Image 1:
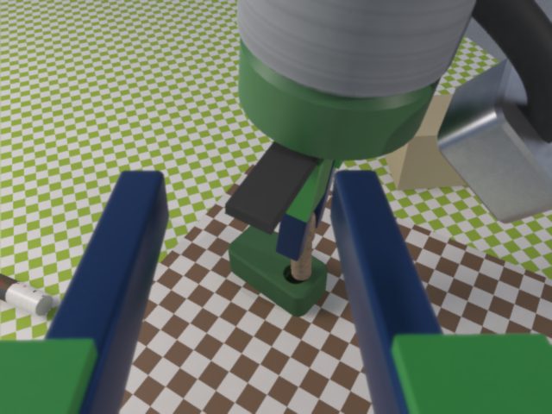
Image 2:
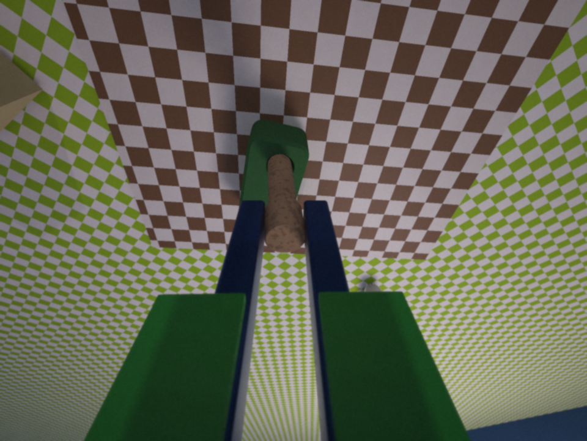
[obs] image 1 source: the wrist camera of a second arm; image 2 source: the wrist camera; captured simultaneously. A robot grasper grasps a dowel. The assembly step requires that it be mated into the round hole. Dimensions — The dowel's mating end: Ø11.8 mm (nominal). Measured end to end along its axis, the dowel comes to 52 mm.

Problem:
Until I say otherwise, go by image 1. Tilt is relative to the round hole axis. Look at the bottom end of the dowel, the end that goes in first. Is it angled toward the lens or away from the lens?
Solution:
away
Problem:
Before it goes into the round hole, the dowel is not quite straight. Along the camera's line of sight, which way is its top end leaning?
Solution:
Toward the camera
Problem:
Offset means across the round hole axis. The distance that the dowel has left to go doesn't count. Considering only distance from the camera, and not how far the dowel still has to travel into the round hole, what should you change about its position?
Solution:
Move it farther from the camera
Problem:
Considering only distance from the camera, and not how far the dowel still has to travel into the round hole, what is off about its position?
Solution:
It is too close to the camera
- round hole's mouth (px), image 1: x=295, y=273
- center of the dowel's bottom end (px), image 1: x=301, y=271
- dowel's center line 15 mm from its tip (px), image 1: x=301, y=257
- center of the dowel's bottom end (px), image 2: x=279, y=165
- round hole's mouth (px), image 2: x=280, y=167
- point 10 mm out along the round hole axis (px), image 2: x=279, y=177
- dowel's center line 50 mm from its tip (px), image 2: x=285, y=234
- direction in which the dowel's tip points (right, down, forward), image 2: [-0.09, -0.65, 0.75]
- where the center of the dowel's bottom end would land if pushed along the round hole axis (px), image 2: x=279, y=161
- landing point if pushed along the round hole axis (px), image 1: x=301, y=275
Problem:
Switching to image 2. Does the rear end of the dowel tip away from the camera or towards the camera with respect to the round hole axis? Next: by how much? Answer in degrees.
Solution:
0°
